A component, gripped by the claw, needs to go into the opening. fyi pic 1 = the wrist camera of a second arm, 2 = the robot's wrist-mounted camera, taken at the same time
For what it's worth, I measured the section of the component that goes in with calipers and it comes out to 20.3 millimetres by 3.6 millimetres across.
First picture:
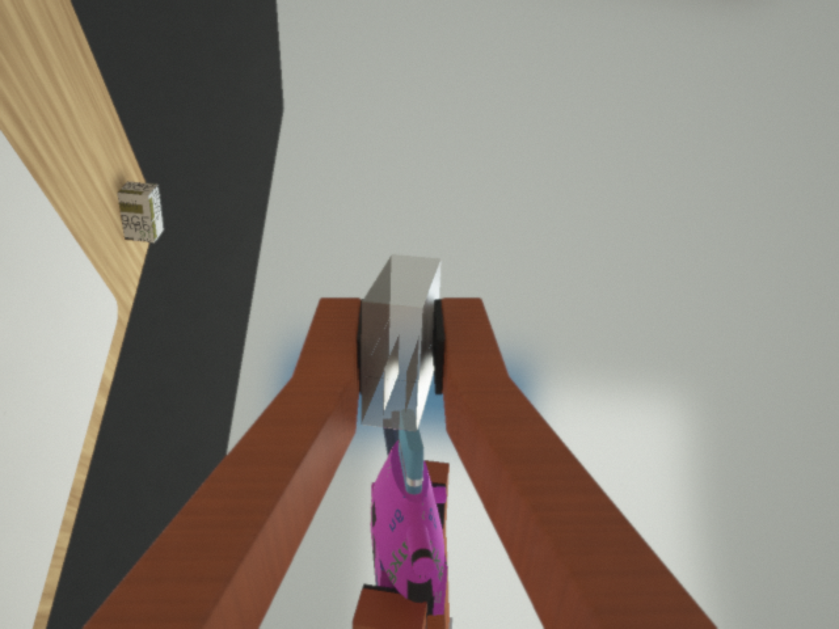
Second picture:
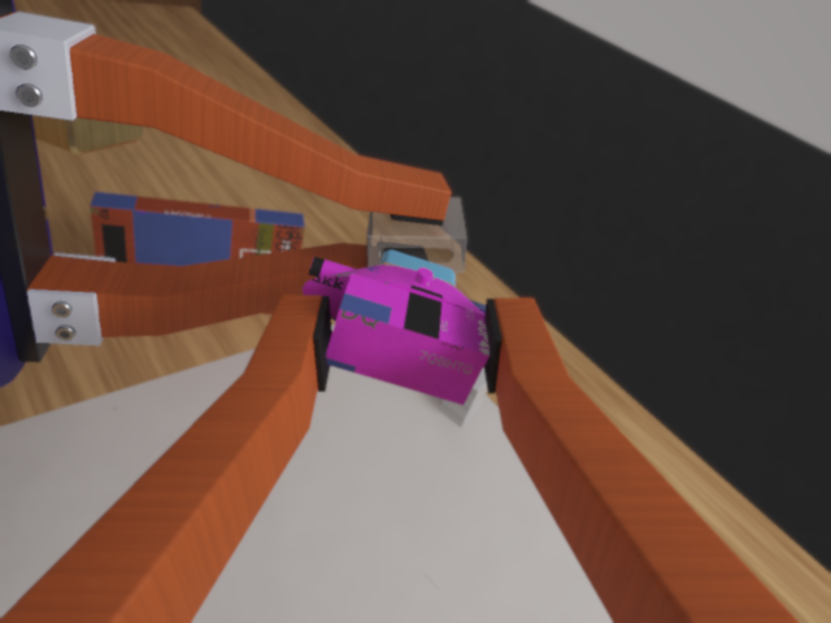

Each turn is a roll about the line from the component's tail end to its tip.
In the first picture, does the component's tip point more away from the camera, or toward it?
toward

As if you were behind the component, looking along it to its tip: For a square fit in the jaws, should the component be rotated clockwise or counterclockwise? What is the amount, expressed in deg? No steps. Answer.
17 degrees counterclockwise
